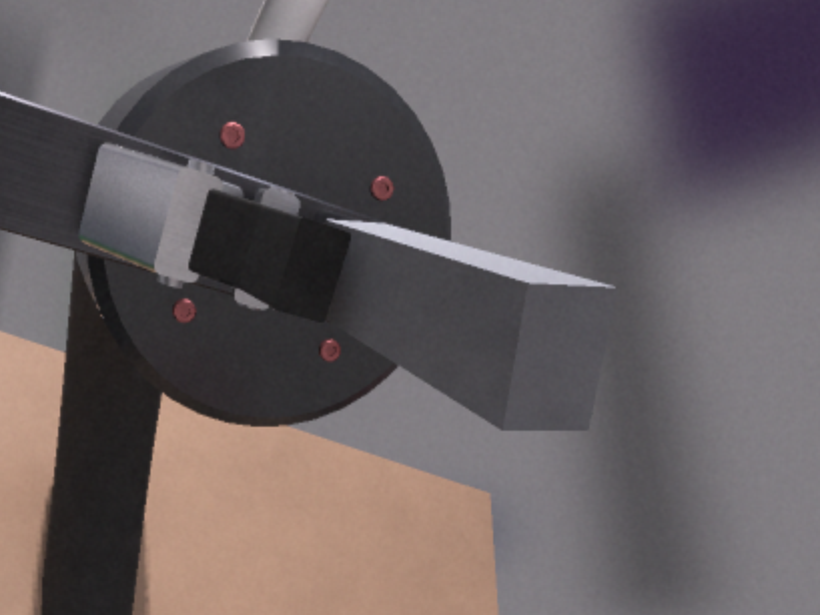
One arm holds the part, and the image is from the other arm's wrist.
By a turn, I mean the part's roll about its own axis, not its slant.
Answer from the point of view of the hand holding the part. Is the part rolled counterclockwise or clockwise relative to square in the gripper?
Clockwise
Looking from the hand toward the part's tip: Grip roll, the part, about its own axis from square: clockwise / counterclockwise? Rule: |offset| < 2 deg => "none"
Clockwise
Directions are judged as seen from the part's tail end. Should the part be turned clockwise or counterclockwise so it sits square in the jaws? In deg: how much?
Counterclockwise, 13 deg
